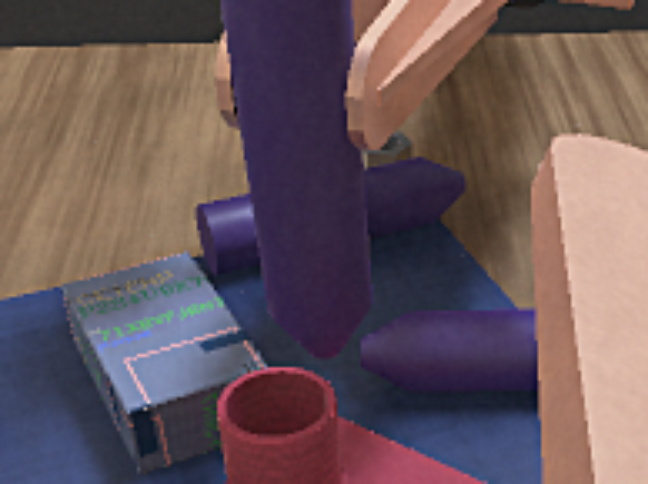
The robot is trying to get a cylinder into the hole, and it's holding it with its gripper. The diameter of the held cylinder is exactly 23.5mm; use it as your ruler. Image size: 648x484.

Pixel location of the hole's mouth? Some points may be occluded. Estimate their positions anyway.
(276, 402)

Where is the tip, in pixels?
(325, 348)

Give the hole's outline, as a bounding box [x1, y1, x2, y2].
[225, 371, 327, 436]

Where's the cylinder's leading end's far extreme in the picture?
(323, 337)

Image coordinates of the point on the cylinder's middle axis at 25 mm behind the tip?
(315, 261)

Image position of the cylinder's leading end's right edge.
(342, 346)

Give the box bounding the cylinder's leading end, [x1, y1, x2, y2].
[308, 337, 342, 359]

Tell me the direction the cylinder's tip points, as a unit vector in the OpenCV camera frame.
[0.02, 0.70, 0.71]

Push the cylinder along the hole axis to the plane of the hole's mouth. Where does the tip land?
(327, 386)

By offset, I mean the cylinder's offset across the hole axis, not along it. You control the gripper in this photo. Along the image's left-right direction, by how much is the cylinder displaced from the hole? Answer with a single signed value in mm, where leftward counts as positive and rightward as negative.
-12.3 mm

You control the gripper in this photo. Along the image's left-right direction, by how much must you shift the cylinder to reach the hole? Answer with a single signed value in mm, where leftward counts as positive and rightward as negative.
+12.3 mm

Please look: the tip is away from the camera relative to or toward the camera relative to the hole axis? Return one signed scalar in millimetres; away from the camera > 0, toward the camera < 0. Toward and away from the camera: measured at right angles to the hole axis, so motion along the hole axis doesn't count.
4.5

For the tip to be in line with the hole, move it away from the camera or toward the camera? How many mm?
4.5 mm toward

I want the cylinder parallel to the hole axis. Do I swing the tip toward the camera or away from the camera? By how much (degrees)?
4.2° toward

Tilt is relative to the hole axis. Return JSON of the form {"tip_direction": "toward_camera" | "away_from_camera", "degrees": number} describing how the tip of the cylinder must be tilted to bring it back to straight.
{"tip_direction": "toward_camera", "degrees": 4.2}

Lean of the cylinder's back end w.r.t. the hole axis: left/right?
left

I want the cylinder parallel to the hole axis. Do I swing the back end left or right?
right
